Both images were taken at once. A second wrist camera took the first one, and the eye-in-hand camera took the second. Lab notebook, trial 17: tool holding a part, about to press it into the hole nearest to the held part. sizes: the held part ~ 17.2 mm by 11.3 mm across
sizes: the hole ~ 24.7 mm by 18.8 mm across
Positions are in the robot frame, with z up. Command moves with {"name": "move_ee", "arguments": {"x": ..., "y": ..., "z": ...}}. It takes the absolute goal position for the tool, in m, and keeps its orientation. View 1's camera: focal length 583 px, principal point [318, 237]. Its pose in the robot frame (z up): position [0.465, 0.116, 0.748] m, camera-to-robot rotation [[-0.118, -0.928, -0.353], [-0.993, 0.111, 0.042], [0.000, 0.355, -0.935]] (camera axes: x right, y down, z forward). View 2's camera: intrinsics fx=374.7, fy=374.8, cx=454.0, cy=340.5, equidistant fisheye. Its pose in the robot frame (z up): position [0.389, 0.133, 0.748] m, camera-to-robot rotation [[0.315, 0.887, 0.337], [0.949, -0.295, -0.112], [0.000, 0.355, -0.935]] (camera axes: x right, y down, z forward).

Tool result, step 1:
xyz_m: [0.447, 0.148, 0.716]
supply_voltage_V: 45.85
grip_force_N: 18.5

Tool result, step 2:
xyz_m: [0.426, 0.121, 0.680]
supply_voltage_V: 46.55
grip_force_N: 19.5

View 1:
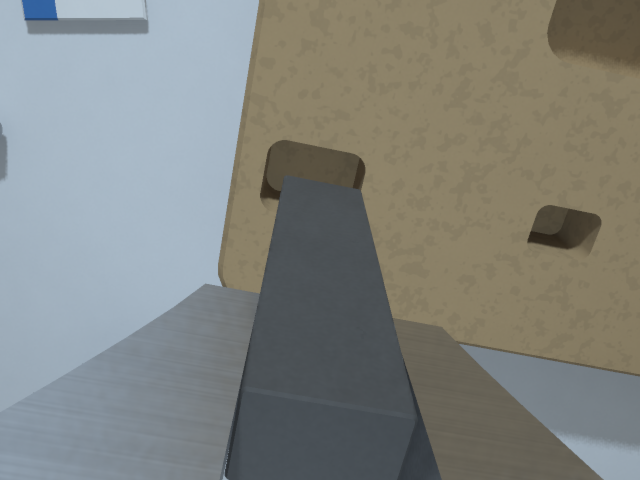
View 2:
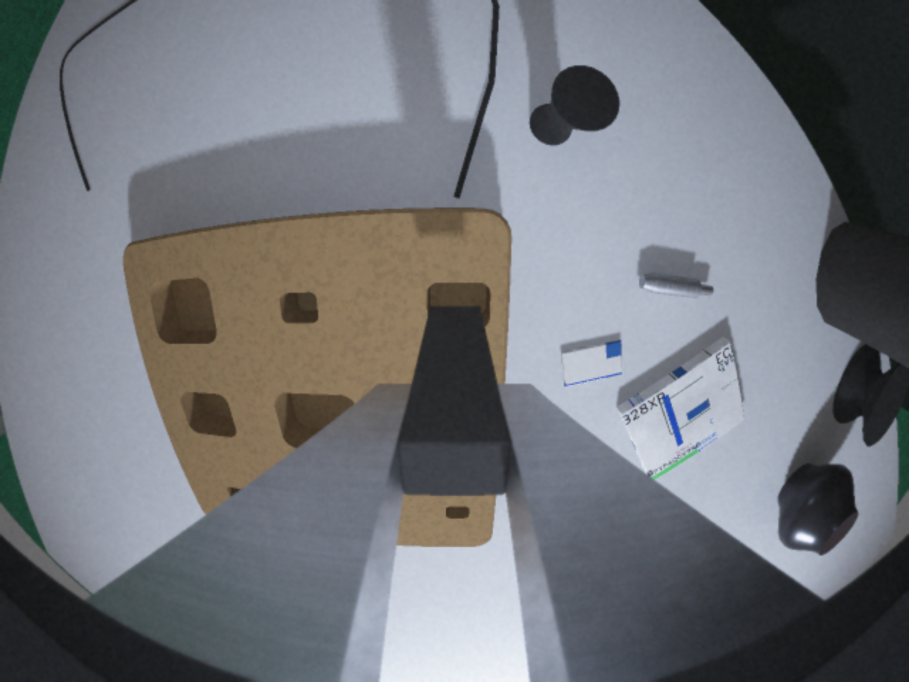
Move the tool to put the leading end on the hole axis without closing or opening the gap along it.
{"name": "move_ee", "arguments": {"x": 0.426, "y": 0.122, "z": 0.680}}

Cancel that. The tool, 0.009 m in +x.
{"name": "move_ee", "arguments": {"x": 0.435, "y": 0.121, "z": 0.680}}

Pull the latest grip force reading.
19.5 N
